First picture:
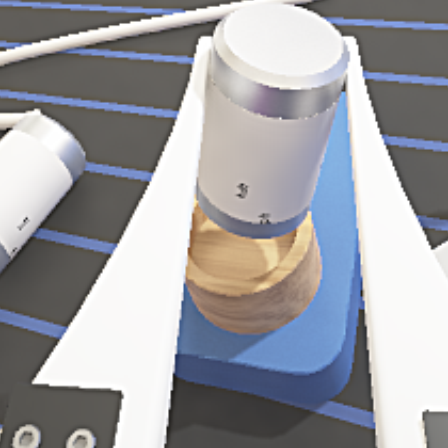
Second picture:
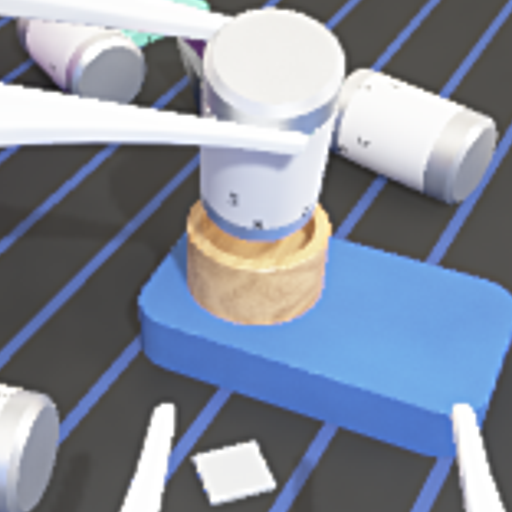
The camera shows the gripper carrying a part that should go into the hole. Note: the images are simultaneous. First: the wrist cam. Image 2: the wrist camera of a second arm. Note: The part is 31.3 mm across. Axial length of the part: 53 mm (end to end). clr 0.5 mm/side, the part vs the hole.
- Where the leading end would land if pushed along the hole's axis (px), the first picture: [260, 225]
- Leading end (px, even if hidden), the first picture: [251, 195]
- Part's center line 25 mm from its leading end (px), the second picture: [265, 136]
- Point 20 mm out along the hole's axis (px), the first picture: [225, 182]
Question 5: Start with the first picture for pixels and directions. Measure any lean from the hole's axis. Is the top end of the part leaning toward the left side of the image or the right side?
Right side
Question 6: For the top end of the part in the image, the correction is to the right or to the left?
left
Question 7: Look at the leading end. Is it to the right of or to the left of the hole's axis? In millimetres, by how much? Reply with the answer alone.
5.6 mm right
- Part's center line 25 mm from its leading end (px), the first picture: [264, 127]
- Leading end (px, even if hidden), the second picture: [258, 196]
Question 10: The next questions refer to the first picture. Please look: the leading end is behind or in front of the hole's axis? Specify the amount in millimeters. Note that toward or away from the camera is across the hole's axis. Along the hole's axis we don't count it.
1.3 mm in front
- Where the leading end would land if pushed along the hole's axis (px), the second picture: [255, 236]
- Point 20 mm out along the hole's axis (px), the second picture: [261, 163]
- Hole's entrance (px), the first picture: [240, 227]
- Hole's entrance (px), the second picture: [258, 223]
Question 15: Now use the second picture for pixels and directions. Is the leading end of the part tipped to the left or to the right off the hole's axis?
Left
